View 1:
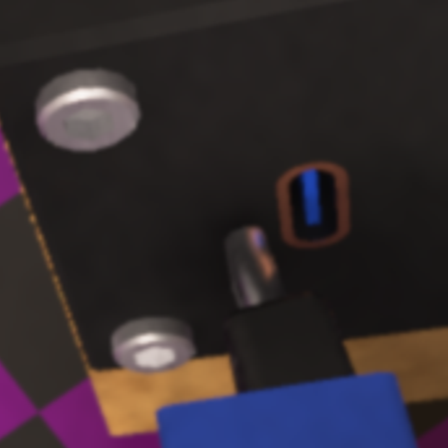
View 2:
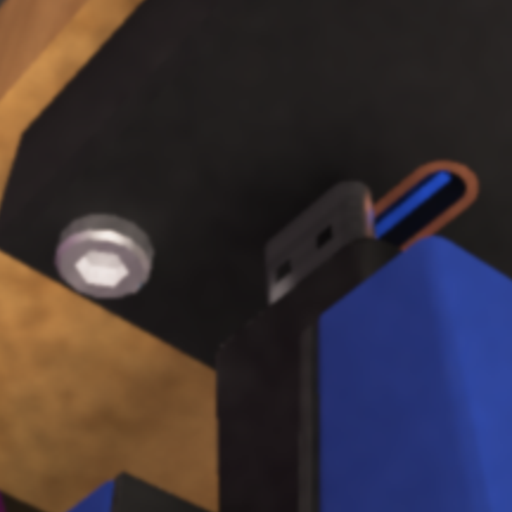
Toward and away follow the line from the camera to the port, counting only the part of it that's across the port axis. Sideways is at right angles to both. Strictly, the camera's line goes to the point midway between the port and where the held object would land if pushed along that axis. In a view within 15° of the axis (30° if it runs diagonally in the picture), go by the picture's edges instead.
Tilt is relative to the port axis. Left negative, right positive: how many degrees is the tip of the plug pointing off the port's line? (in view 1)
-8°
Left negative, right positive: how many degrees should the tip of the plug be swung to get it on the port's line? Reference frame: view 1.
8°
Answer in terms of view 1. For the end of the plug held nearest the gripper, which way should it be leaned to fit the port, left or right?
left
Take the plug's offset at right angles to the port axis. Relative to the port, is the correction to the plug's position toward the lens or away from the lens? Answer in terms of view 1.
Toward the lens
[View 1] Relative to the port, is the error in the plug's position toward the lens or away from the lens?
Away from the lens
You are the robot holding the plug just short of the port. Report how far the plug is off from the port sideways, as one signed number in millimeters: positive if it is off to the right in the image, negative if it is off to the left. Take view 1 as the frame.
-5 mm
